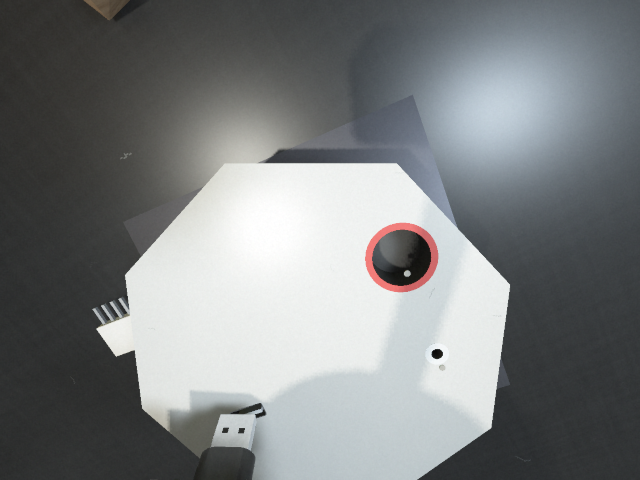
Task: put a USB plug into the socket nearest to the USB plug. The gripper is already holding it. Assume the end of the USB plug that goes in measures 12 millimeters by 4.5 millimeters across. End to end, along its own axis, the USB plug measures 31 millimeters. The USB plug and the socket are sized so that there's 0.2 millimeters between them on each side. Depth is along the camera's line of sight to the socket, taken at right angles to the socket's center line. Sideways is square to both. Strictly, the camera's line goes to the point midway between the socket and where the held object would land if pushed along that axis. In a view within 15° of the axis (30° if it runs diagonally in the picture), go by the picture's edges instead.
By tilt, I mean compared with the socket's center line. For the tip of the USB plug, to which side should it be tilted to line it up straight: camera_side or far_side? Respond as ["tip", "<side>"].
["tip", "far_side"]
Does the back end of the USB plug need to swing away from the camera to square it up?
No
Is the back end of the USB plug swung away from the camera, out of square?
Yes
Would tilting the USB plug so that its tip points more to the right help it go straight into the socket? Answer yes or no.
yes
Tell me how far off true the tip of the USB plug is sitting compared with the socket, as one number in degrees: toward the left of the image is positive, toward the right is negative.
8°
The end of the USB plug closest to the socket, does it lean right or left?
It leans left.
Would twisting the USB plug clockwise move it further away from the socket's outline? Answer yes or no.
Yes
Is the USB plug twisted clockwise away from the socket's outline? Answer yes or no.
Yes
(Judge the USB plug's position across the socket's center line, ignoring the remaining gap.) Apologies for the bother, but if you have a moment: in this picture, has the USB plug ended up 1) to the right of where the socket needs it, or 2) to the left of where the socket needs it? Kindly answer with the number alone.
2
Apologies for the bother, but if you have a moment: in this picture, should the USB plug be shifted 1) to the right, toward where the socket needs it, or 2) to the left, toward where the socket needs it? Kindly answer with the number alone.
1
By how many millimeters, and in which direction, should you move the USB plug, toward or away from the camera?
1 mm away from the camera
